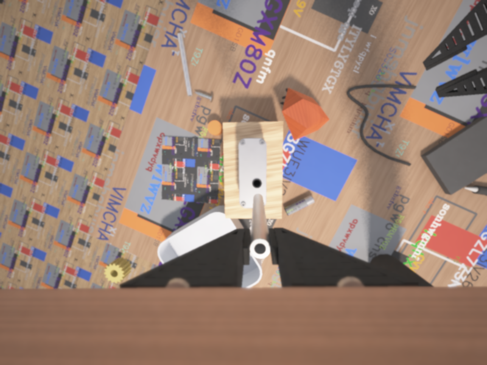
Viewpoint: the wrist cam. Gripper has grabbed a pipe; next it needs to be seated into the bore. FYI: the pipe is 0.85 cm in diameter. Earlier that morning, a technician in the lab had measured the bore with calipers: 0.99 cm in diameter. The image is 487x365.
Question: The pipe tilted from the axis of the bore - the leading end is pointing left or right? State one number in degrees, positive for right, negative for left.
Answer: 0
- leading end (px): (258, 198)
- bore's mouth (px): (256, 183)
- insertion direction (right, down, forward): [0.06, -0.14, 0.99]
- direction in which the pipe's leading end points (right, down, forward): [0.06, -0.14, 0.99]
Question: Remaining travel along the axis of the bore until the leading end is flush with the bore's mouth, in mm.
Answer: Unclear when looking along the axis: probably 65 to 92 mm. A side view would settle it.
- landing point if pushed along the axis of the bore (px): (257, 183)
